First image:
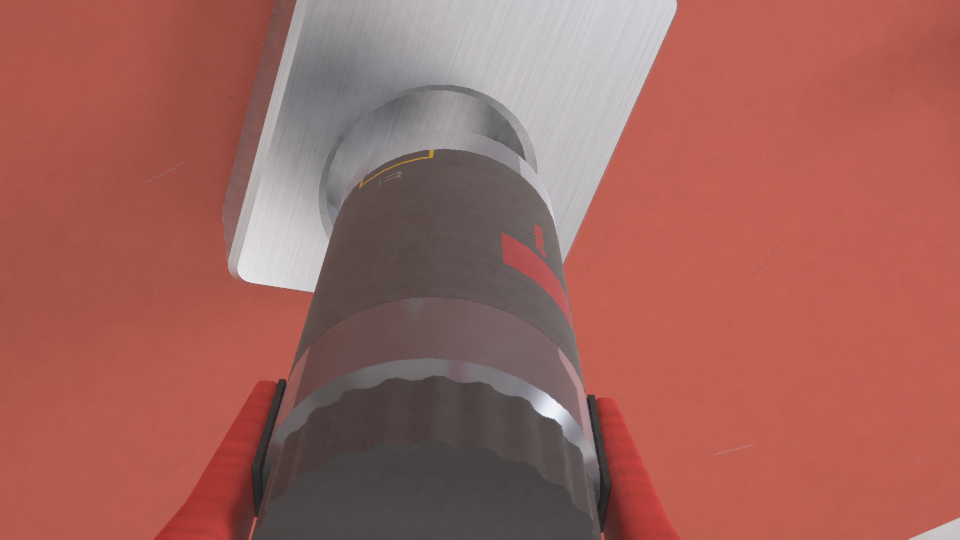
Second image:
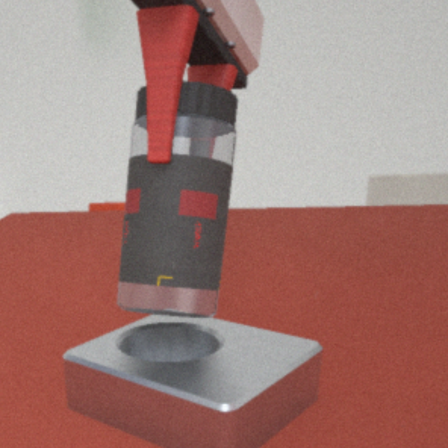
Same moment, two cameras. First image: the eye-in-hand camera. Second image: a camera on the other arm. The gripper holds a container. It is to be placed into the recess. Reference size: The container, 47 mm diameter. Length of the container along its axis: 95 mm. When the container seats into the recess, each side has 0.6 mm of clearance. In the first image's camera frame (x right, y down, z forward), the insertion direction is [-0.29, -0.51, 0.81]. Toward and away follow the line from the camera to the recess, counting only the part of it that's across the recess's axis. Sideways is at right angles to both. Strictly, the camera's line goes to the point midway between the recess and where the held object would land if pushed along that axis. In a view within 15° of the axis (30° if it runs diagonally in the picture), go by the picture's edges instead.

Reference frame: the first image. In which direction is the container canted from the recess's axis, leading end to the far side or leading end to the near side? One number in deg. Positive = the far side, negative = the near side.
9
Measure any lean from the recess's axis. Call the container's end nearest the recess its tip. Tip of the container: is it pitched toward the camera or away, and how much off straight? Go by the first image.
Away, 9°
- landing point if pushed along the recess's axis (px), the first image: [431, 199]
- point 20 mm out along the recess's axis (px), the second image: [169, 300]
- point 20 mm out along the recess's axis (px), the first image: [454, 234]
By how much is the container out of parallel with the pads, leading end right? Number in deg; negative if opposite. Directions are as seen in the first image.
0
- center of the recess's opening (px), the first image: [431, 193]
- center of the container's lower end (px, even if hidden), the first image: [446, 226]
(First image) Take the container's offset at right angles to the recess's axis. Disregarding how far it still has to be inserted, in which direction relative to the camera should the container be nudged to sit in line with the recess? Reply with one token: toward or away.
toward
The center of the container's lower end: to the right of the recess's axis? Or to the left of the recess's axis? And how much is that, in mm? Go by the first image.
1 mm left
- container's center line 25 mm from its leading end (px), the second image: [171, 258]
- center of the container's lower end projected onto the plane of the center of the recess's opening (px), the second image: [166, 339]
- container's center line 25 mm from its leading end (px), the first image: [443, 285]
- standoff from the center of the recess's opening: 14 mm
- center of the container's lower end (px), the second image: [166, 312]
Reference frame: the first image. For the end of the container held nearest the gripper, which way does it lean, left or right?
left
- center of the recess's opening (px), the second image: [169, 340]
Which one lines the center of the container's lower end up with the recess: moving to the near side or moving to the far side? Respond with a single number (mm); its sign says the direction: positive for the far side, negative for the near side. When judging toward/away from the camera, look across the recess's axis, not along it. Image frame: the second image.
-1
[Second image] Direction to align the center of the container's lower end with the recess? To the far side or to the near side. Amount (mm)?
1 mm to the near side
